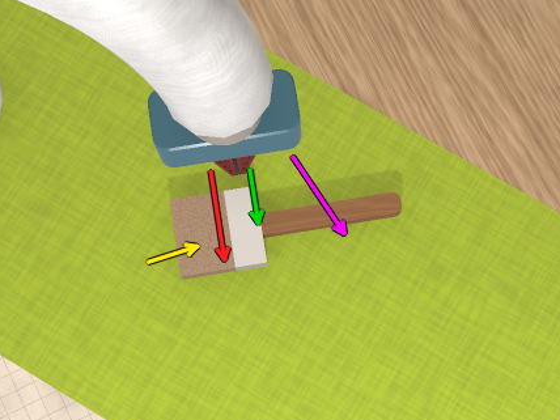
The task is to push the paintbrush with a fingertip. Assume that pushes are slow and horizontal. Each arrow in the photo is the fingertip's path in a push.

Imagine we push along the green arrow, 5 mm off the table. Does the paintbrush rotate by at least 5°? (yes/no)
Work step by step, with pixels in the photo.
The push goes from (249, 169) to (258, 222).
In the photo, it goes mostly down.
The center of mass is at (257, 226).
The push's line passes through the center of mass.
Pushing down, through the center of mass, slides it with almost no turn.
Answer: no
